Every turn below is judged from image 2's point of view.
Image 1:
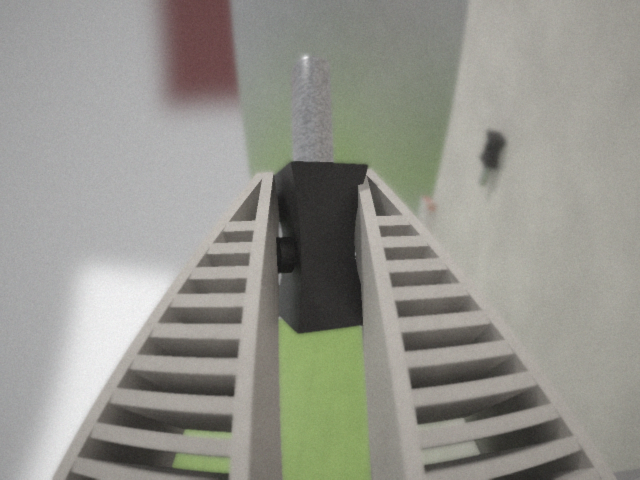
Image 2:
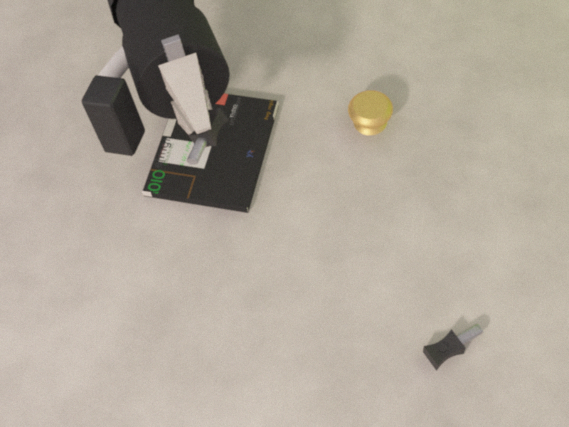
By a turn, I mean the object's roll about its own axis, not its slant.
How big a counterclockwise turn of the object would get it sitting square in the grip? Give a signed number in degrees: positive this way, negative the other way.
-18.4
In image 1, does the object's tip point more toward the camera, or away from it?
away
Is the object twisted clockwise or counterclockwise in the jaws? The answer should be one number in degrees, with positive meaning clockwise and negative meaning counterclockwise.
-18.4
